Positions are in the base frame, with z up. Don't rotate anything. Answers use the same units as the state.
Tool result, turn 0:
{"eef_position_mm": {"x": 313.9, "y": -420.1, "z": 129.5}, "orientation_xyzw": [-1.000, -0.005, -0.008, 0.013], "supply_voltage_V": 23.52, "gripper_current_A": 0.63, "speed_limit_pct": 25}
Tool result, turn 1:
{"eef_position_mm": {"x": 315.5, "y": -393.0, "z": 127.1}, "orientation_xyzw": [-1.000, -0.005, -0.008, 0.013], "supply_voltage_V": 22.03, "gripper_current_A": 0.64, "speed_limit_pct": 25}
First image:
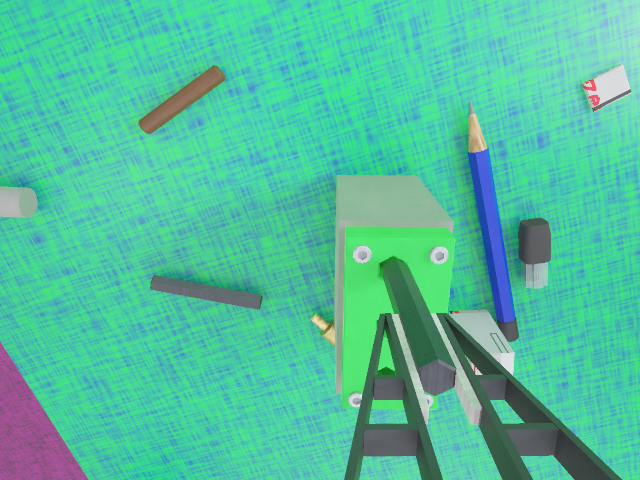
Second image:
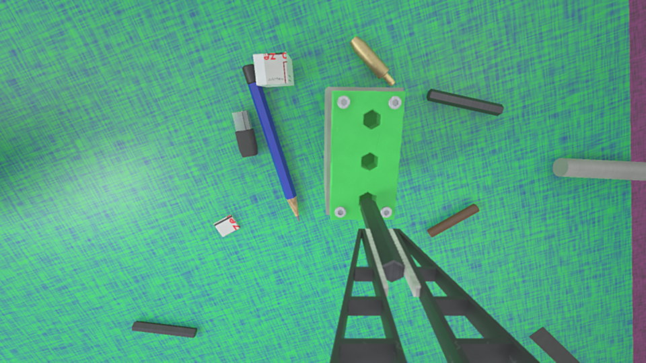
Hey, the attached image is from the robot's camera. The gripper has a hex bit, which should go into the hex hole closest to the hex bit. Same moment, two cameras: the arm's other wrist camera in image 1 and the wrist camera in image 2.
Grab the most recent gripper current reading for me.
0.64 A
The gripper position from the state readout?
{"x": 315.5, "y": -393.0, "z": 127.1}
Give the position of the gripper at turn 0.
{"x": 313.9, "y": -420.1, "z": 129.5}
